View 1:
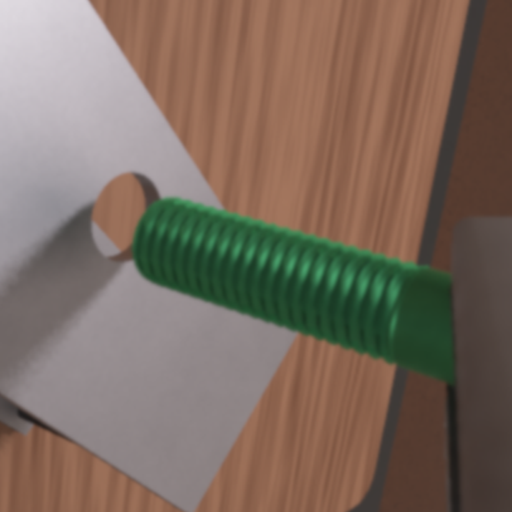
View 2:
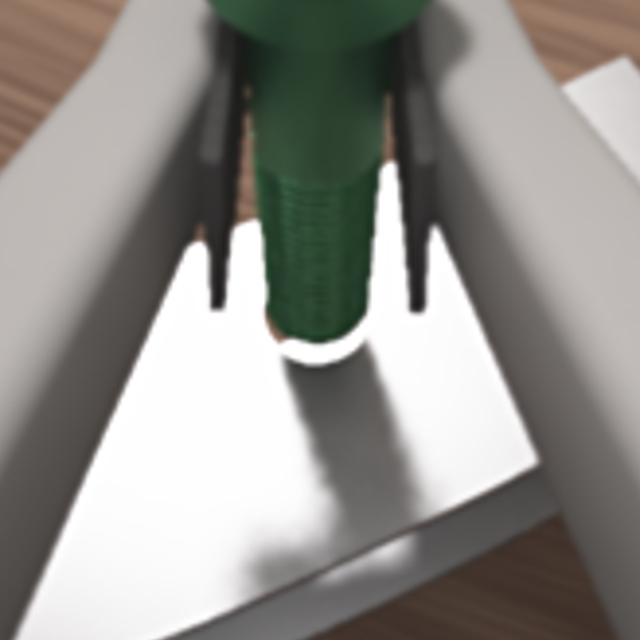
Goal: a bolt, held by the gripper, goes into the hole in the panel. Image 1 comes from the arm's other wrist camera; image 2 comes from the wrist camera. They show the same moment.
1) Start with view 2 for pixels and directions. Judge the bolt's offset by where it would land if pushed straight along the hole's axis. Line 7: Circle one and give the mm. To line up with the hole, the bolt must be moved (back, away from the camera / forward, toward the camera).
Back, away from the camera, 2.9 mm
